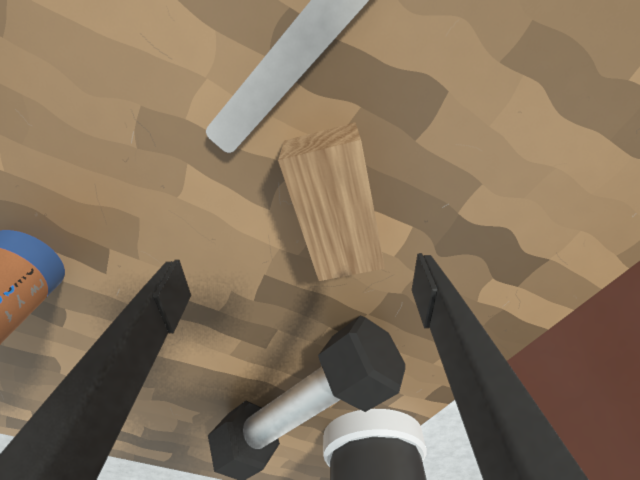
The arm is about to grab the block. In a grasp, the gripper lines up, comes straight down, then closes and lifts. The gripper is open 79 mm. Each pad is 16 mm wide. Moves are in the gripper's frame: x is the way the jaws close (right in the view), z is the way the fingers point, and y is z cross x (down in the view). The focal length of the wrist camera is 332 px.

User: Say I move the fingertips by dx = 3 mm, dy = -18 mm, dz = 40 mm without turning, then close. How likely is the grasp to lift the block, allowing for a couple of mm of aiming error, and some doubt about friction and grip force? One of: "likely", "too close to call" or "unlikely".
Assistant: too close to call
